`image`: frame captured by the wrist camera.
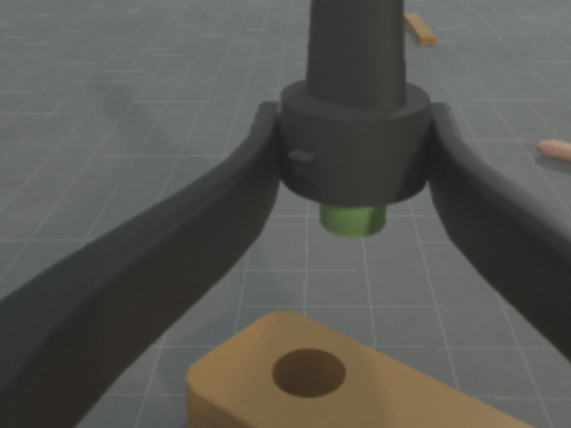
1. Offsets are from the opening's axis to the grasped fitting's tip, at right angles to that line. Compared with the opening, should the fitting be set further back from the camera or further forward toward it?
Further forward

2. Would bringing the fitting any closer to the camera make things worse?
No

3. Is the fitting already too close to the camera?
No

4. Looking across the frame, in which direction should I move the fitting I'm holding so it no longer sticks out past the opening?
To the left.

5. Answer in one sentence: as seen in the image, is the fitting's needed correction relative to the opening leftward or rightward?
Its needed correction is leftward.
